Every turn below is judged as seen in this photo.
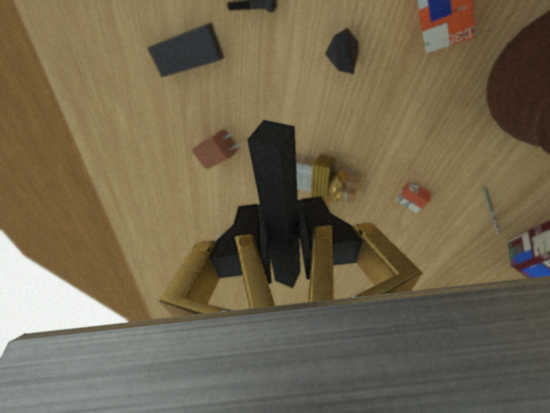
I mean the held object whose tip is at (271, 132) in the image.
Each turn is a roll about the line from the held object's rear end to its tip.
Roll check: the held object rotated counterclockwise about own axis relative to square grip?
no
